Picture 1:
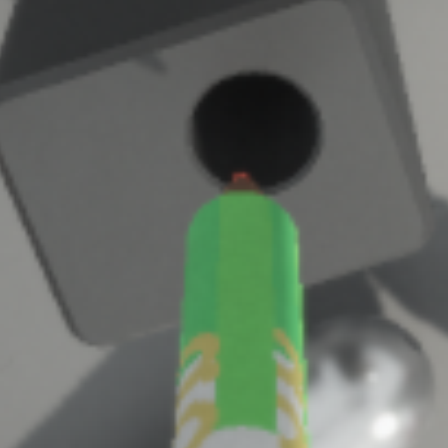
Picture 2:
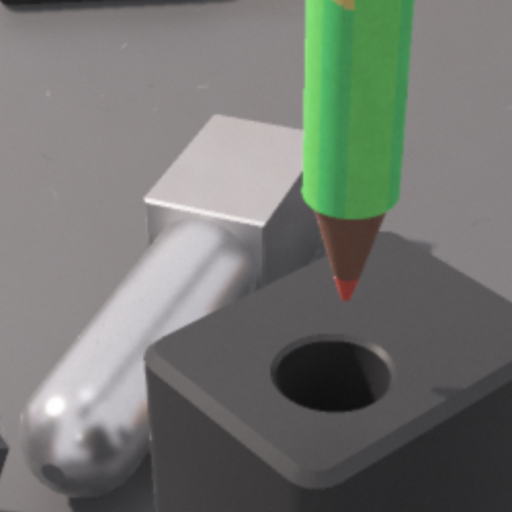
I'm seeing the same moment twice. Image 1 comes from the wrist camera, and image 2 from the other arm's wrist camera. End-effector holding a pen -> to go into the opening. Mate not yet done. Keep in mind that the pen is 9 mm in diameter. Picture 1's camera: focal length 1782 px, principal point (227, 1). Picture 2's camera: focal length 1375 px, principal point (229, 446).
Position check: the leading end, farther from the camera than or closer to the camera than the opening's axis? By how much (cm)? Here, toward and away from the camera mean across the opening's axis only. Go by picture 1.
0.00 cm
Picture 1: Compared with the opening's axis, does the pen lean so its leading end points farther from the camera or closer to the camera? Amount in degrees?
0 deg
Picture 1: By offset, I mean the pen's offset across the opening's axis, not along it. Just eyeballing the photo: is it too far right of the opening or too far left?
It's too far left.
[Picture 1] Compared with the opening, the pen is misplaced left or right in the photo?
Left
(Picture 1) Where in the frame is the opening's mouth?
(253, 133)
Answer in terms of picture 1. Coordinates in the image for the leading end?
(242, 176)
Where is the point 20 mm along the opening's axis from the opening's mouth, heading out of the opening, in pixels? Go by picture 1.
(255, 236)
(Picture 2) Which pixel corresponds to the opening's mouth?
(333, 371)
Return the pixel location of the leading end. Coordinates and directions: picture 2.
(346, 298)
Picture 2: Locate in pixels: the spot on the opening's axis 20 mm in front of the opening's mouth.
(340, 203)
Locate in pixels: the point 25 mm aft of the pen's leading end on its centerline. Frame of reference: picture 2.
(357, 61)
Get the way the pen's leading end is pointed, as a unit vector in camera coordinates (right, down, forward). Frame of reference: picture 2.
[0.02, 0.74, 0.67]
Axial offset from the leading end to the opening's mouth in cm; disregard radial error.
0.89 cm
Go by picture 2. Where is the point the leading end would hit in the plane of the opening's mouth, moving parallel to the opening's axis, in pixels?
(342, 369)
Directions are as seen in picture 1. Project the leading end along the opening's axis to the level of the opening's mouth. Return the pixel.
(242, 134)
